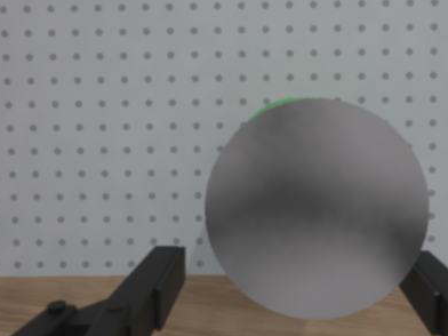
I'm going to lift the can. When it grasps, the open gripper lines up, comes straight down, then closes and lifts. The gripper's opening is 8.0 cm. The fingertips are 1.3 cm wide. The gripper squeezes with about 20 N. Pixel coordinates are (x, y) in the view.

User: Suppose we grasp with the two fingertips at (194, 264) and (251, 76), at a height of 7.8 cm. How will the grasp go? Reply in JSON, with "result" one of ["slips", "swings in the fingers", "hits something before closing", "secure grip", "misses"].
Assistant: {"result": "slips"}
